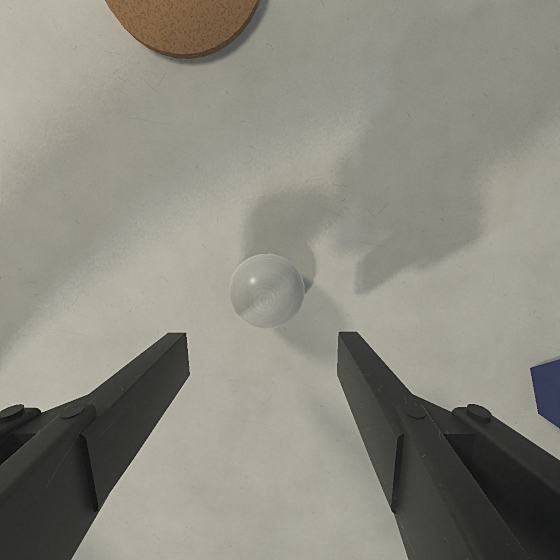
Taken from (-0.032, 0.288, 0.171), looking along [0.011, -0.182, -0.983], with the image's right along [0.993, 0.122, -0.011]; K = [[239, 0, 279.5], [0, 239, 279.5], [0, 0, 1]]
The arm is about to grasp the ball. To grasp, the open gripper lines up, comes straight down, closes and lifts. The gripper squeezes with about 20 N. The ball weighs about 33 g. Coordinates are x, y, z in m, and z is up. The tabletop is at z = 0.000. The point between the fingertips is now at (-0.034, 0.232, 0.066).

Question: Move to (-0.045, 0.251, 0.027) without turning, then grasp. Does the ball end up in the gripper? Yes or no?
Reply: Yes
